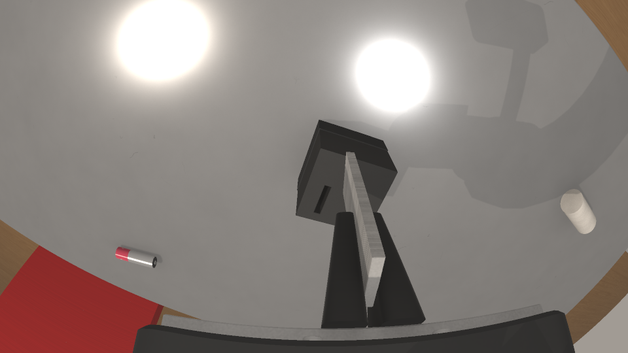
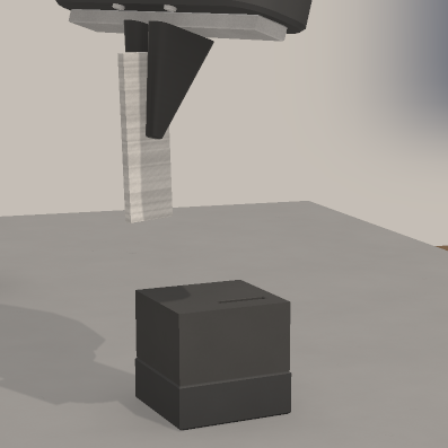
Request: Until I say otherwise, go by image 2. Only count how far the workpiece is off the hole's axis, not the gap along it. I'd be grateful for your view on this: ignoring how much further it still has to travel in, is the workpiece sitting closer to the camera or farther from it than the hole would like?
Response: closer
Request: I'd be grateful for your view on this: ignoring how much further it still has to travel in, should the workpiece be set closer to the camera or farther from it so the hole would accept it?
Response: farther
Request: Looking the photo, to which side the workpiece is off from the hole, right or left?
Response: Left
